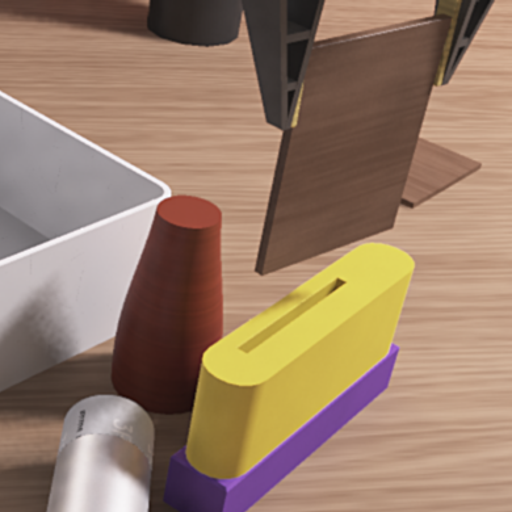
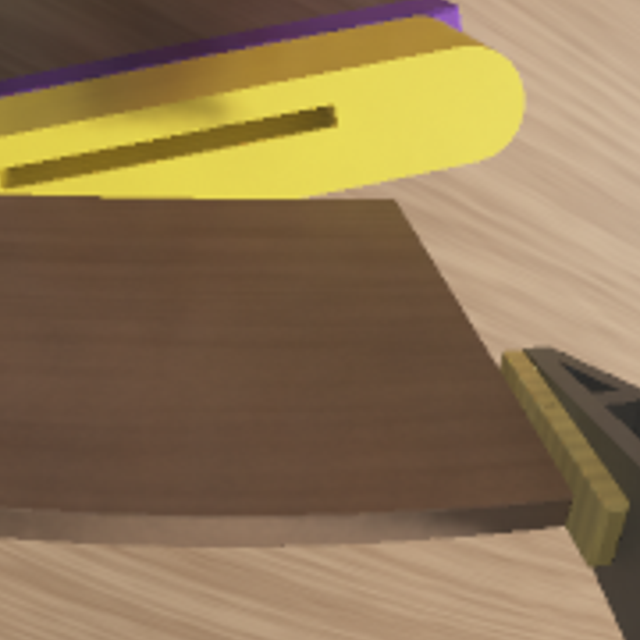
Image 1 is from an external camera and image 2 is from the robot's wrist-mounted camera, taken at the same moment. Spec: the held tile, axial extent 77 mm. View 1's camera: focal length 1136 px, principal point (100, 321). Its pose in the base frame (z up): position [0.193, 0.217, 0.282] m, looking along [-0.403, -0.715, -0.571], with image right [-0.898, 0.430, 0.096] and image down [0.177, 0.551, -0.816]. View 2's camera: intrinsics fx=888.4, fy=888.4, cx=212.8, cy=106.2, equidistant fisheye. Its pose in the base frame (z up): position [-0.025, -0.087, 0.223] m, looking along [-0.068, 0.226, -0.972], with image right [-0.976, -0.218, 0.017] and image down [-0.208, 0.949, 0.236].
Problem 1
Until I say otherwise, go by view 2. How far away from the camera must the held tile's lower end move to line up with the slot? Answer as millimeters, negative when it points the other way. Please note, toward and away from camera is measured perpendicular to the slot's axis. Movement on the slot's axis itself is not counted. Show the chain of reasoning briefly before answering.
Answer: View 2: leading end at (195, 208), slot at (163, 148)
View 1: leading end at (326, 249), slot at (294, 313)
Let g be the gap along the axis, d the offset away from view 2's camera, and s the offset to the right in view 2
s ≈ 6.1 mm
In view 2 it looks 8.8 mm out along the axis: 0.28 g + 0.96 d - 0.06 s = 8.8
In view 1 it looks 23.5 mm out along the axis: 0.84 g - 0.35 d + 0.41 s = 23.5
Solving: g = 25.8 mm, d = 2.0 mm
Answer: -2.0
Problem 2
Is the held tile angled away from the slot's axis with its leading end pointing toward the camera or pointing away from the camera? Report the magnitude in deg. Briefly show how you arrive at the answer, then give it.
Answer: Leading end at (195, 208)
50 mm back along its center line: (195, 367)
If it were straight, that would be at (195, 367)
The difference has a component of 0.0 px toward the camera
At about 7.91 px/mm, that's 0.0 / 7.91 = 0.0 mm
Its tail end leans asin(0.0 / 50) = 0° that way
Answer: 0°
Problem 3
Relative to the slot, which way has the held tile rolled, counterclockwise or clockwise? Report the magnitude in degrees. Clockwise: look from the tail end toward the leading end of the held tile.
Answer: Clockwise, 12°
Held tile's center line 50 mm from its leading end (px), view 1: (359, 113)
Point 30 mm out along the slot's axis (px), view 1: (311, 239)
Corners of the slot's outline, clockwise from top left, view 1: (236, 347), (337, 277), (346, 282), (247, 353)
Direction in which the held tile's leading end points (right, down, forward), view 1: [-0.10, 0.82, 0.57]
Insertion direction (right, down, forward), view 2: [-0.02, -0.24, 0.97]
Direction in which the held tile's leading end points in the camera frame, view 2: [-0.02, -0.24, 0.97]
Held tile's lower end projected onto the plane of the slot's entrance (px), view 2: (195, 160)
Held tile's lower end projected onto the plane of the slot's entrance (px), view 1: (311, 311)
